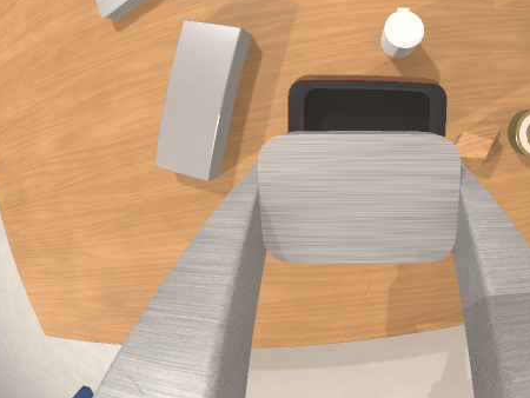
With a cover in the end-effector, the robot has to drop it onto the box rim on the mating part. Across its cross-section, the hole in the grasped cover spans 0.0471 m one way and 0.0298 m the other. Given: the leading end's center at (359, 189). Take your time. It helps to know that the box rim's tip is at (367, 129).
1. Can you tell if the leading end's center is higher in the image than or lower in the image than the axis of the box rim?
Lower
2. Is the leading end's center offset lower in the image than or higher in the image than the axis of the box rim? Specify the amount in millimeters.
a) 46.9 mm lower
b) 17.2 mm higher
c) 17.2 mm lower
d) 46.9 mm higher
c
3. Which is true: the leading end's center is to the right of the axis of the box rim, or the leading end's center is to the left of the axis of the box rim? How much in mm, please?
2.4 mm left
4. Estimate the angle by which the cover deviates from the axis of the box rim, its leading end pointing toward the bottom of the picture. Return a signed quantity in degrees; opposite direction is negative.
0
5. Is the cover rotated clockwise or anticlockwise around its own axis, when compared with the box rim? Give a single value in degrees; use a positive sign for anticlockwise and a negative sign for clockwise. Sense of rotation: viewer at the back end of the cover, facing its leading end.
1
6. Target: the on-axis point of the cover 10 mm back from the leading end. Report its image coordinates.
(359, 197)
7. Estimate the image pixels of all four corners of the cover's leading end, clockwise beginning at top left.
(270, 132), (447, 132), (441, 242), (276, 242)
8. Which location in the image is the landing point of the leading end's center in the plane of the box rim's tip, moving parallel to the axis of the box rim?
(359, 188)
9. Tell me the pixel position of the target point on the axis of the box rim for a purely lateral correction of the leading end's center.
(367, 130)
